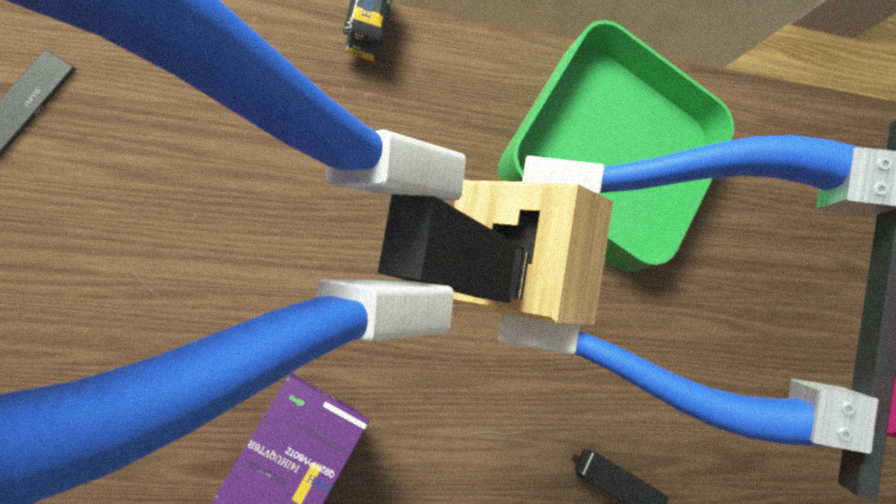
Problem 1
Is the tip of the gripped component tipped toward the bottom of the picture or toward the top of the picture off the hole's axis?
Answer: down
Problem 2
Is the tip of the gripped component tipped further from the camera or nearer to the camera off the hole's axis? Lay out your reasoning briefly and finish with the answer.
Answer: Tip at (504, 274)
50 mm back along its center line: (442, 249)
If it were straight, that would be at (404, 256)
The difference has a component of 31.8 px nearer to the camera
At about 2.92 px/mm, that's 31.8 / 2.92 = 10.9 mm
Its rear end leans asin(10.9 / 50) = 13° that way, so its tip points further from the camera
Final answer: further
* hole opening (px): (513, 235)
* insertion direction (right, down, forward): [0.61, 0.11, 0.78]
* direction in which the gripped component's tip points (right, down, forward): [0.41, 0.14, 0.90]
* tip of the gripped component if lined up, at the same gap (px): (509, 234)
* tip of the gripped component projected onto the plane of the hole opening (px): (508, 275)
